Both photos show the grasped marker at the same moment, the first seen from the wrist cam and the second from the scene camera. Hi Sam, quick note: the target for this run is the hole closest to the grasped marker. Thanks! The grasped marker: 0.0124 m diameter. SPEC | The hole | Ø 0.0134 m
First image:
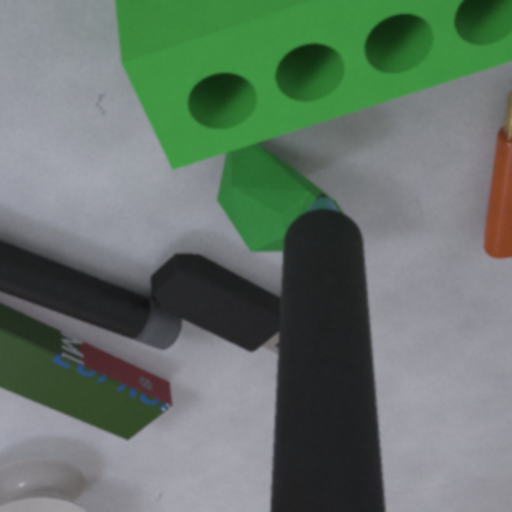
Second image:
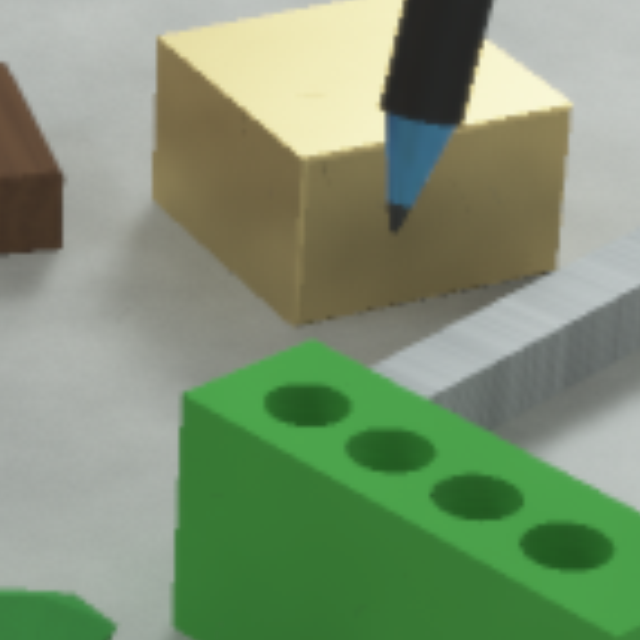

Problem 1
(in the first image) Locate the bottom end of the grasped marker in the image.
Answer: (322, 196)
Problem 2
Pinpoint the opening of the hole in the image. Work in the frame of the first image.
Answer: (310, 73)
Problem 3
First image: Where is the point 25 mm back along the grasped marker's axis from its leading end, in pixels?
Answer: (323, 268)
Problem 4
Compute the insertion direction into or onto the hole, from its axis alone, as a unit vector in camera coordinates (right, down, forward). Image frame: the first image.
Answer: [-0.16, -0.72, 0.67]
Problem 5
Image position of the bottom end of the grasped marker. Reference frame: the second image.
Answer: (393, 231)
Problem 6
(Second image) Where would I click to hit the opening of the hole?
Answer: (390, 450)
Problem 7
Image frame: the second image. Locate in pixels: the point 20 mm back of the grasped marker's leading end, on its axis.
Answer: (425, 98)
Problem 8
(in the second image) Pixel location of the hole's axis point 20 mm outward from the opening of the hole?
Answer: (399, 332)
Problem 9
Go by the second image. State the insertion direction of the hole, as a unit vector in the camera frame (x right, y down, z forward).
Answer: [0.02, 0.86, 0.51]
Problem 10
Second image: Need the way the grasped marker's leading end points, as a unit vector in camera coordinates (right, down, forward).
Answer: [-0.19, 0.95, 0.25]
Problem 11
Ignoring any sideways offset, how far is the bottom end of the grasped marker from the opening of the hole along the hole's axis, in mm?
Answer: 34.8 mm
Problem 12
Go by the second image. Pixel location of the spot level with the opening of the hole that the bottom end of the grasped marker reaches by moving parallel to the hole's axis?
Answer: (378, 437)
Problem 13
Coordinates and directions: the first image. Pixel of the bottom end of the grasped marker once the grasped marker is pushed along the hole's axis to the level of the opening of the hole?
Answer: (289, 74)
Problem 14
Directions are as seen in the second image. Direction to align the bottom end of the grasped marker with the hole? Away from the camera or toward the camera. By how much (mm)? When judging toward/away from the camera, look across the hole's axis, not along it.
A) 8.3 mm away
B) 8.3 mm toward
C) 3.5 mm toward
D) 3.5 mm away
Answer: C
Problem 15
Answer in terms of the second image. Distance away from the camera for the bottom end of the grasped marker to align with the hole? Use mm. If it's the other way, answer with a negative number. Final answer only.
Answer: -3.5
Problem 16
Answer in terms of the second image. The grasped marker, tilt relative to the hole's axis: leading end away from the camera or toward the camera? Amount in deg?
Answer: 18° toward
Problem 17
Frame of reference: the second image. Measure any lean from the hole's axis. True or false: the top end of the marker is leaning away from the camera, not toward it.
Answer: True
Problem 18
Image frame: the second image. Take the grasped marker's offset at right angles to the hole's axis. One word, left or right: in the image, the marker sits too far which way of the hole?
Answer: left
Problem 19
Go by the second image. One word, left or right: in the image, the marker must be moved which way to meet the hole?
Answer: right
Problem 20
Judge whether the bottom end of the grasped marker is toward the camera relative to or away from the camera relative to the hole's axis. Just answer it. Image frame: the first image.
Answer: toward
